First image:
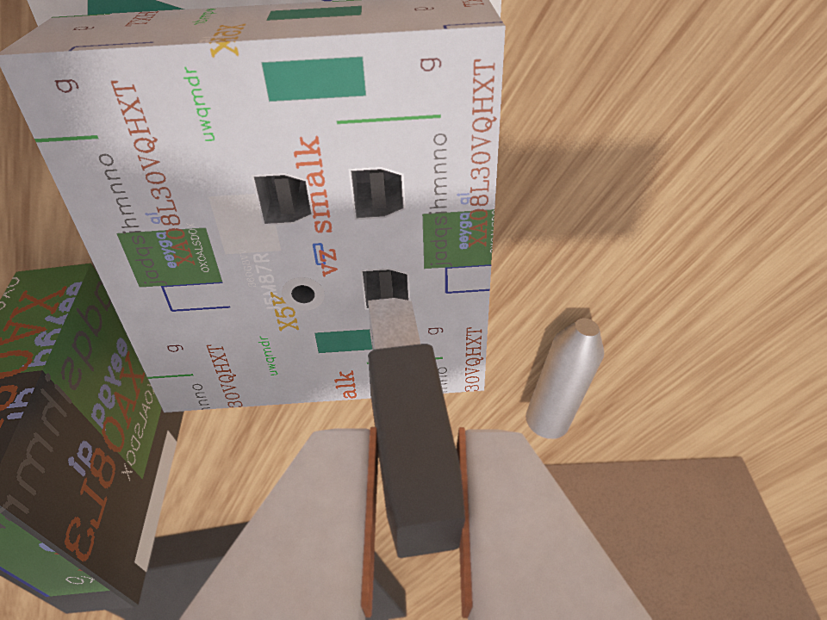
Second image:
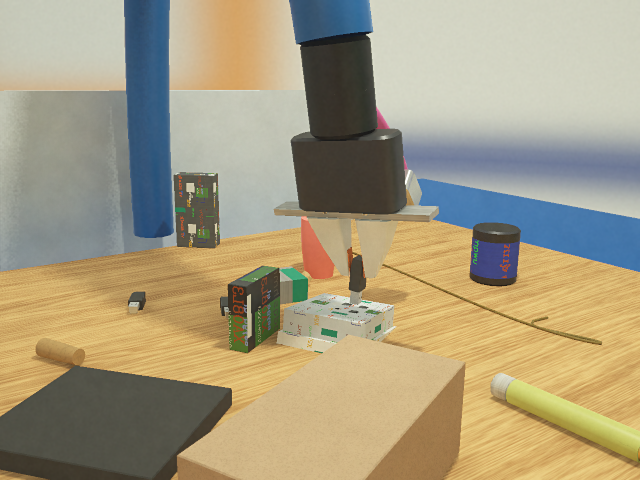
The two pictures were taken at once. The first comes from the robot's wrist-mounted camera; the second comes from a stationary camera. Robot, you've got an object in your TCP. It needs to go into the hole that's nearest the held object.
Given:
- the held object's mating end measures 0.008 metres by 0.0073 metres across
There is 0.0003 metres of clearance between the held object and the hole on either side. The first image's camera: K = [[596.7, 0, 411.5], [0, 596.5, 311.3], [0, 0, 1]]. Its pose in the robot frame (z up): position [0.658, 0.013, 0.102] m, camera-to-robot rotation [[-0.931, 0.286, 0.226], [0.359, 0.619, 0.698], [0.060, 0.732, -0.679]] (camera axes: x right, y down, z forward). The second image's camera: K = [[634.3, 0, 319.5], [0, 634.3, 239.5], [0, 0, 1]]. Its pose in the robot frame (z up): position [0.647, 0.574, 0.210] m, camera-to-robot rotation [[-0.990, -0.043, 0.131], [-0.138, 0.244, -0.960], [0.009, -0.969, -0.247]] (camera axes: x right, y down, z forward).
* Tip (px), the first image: [390, 313]
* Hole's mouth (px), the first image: [386, 288]
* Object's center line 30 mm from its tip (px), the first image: [418, 473]
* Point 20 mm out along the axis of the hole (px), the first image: [389, 367]
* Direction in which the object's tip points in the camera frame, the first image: [-0.16, -0.74, 0.65]
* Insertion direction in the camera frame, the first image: [-0.06, -0.65, 0.76]
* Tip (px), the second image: [355, 302]
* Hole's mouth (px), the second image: [354, 311]
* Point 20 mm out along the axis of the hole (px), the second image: [355, 288]
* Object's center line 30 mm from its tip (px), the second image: [359, 268]
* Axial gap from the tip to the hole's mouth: 7.7 mm
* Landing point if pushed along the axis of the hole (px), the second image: [354, 311]
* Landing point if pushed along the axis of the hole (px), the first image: [388, 285]

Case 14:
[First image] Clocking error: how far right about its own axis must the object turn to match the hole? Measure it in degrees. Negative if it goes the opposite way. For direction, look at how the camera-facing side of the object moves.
-2

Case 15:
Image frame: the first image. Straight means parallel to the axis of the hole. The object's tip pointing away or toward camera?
toward

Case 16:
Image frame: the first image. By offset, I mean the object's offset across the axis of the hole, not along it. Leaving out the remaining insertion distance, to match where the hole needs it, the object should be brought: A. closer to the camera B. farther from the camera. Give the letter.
B
